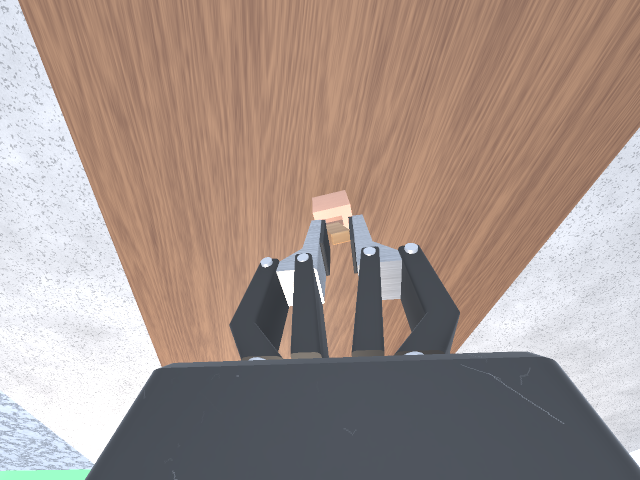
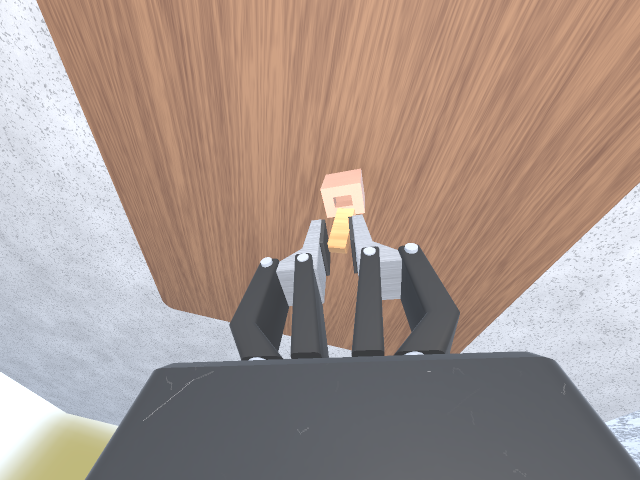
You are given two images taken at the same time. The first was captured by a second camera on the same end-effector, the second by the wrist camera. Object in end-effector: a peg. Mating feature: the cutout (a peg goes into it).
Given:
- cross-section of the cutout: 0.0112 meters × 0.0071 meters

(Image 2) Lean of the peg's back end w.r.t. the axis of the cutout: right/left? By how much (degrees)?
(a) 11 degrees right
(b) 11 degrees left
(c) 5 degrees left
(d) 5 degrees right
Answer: c
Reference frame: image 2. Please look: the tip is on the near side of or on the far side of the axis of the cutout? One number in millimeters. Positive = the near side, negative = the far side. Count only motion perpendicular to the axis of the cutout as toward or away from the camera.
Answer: -0.9
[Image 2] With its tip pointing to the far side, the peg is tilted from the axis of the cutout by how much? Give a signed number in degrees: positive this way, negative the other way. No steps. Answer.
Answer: -20
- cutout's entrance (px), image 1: [334, 222]
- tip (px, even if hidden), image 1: [330, 228]
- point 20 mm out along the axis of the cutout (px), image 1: [337, 238]
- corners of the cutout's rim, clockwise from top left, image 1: [324, 219], [341, 215], [343, 224], [327, 228]
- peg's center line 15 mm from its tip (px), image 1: [336, 232]
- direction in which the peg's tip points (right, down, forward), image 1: [-0.15, -0.22, 0.96]
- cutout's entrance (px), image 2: [342, 201]
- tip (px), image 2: [346, 211]
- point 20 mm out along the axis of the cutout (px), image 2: [340, 217]
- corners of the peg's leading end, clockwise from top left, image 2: [338, 208], [353, 208], [354, 214], [340, 213]
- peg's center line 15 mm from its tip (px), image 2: [341, 231]
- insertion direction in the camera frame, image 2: [0.15, -0.58, 0.80]
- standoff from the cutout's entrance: 9.8 mm
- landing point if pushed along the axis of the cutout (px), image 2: [347, 203]
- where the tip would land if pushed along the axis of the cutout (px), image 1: [329, 220]
